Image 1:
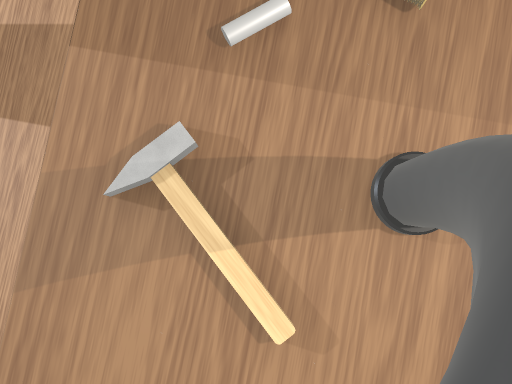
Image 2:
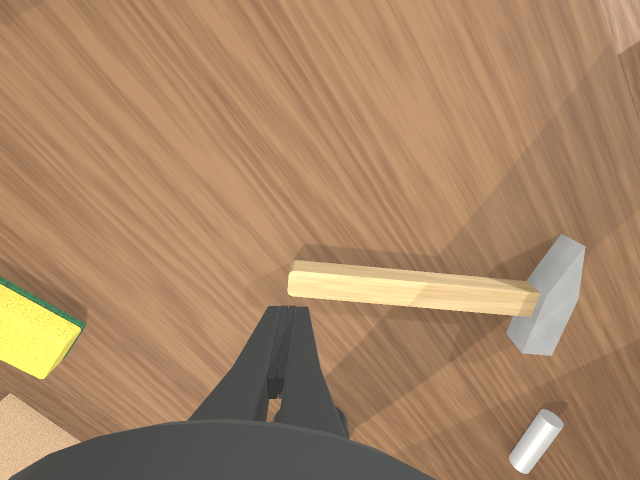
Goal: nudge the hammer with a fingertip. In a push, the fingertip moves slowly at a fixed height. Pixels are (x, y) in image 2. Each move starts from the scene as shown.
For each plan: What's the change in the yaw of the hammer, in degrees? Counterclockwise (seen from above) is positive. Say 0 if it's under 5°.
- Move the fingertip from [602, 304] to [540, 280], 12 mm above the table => 23
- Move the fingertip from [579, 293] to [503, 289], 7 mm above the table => 19
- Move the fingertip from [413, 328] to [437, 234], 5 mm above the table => -34
